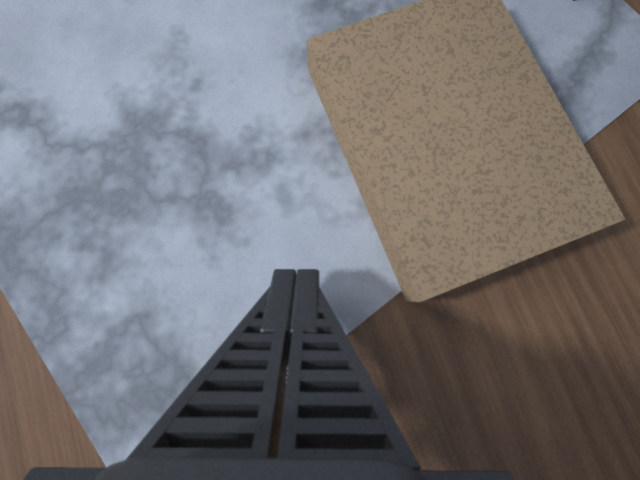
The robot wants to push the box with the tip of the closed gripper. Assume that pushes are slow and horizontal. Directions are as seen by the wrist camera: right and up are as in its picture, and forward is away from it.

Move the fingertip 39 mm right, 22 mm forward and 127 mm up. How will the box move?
It slides, and turns clockwise by about 30° (seen from above).
